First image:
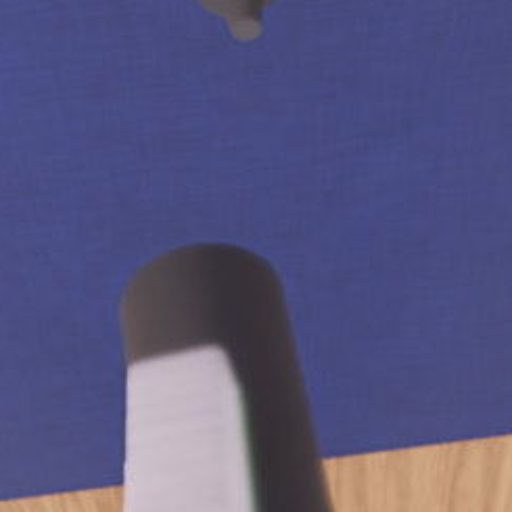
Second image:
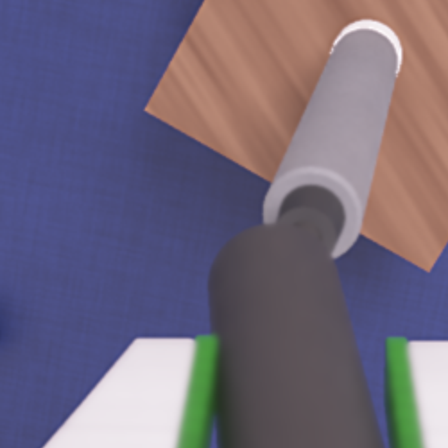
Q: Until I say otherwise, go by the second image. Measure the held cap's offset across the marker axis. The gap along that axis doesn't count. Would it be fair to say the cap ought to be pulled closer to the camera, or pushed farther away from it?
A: pushed
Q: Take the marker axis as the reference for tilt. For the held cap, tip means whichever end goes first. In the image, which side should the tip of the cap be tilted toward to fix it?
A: Right
